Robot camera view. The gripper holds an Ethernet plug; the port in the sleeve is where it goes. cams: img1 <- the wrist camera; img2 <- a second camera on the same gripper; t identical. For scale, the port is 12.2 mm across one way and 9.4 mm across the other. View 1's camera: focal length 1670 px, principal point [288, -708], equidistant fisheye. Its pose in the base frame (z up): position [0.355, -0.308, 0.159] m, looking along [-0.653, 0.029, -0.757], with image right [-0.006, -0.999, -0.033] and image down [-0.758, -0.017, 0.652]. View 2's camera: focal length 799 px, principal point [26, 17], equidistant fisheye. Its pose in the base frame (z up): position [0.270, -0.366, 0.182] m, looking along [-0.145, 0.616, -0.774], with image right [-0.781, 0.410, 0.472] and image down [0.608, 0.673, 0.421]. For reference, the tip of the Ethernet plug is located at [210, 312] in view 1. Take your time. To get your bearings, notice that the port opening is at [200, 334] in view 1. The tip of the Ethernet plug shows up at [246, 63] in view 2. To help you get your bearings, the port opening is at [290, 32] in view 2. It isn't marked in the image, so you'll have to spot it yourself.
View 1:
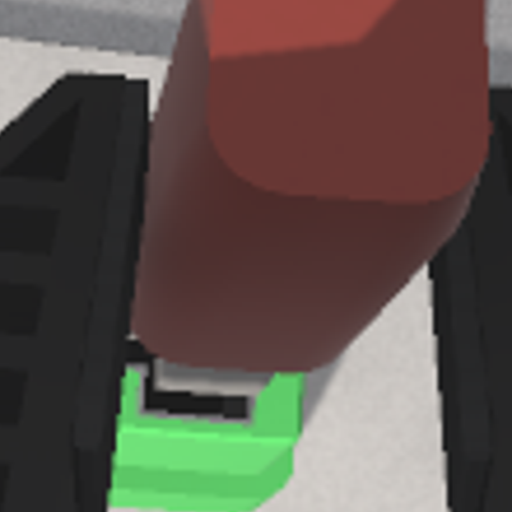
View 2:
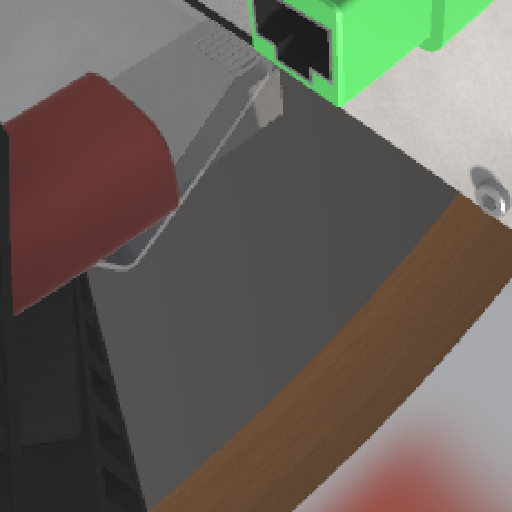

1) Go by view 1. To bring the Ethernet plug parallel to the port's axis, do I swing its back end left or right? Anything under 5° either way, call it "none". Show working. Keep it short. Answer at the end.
Leading end at [210, 312]
30 mm back along its center line: [285, 178]
If it were straight, that would be at [283, 177]
The difference has a component of 1.6 px right
At about 19.69 px/mm, that's 1.6 / 19.69 = 0.1 mm
Its back end leans asin(0.1 / 30) = 0° that way
So: none

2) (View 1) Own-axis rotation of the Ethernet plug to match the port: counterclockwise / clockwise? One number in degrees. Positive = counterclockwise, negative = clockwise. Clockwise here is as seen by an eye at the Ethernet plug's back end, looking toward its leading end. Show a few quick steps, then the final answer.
Across its leading end, its midline runs from [143, 306] to [276, 317]
Matched to the port, that would run from [143, 306] to [276, 317]
So it's rolled about 0°
So: 0

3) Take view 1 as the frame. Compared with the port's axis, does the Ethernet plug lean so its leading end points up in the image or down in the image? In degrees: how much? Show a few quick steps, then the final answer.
Leading end at [210, 312]
30 mm back along its center line: [285, 178]
If it were straight, that would be at [283, 177]
The difference has a component of 0.5 px down in the image
At about 18.01 px/mm, that's 0.5 / 18.01 = 0.0 mm
Its back end leans asin(0.0 / 30) = 0° that way
So: 0°

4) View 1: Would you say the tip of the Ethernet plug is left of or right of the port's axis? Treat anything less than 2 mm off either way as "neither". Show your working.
Leading end at [210, 312], port at [200, 334]
Gap along the axis ≈ 6.7 mm
Pushed straight in, it lands at [198, 333]
Its miss has a component of 2.0 px left
Scale that way ≈ 14.43 px/mm
Offset = 2.0 / 14.43 = 0.1 mm
So: neither
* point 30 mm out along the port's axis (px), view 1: [266, 215]
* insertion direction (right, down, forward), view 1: [-0.16, 0.74, 0.65]
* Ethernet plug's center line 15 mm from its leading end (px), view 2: [135, 137]
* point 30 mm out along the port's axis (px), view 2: [68, 180]
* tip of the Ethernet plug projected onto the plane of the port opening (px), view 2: [290, 32]
